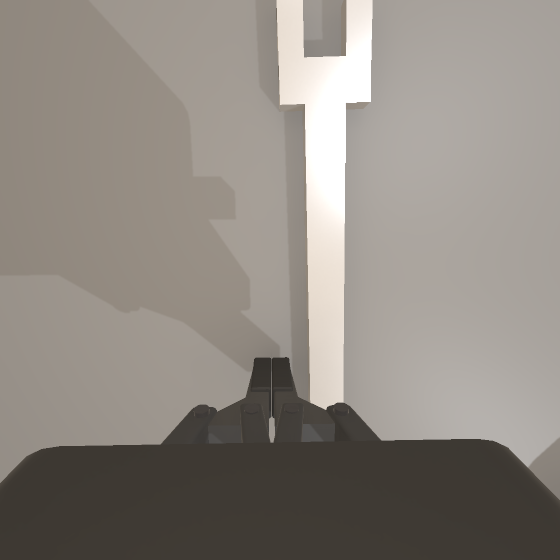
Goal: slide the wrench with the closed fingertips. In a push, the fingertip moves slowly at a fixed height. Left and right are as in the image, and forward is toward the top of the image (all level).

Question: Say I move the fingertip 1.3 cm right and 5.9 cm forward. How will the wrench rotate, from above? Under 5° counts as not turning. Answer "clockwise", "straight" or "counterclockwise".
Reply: straight

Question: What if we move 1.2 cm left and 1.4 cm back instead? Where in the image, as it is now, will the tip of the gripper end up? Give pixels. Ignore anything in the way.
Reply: [244, 400]
